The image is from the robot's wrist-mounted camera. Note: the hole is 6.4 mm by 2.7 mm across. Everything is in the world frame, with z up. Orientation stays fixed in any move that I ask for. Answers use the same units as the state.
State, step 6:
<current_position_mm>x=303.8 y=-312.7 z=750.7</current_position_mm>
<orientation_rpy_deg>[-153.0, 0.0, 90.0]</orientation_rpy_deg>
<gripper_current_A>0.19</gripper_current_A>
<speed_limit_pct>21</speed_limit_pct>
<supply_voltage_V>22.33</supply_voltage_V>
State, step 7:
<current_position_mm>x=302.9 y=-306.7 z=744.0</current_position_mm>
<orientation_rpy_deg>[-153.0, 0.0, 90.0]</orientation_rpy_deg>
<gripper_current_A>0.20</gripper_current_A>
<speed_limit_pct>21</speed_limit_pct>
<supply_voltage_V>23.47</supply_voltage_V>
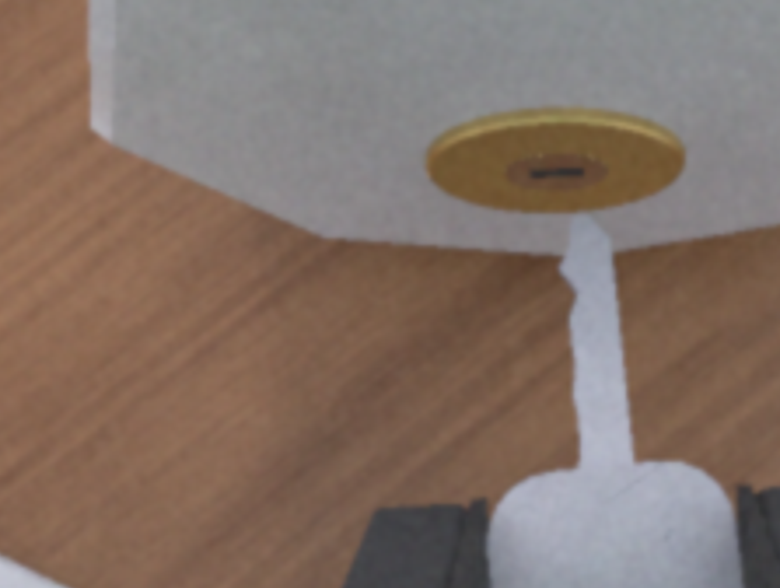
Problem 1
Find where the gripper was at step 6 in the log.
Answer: x=303.8 y=-312.7 z=750.7

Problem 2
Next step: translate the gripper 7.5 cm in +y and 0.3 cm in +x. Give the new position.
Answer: x=305.9 y=-231.7 z=744.0
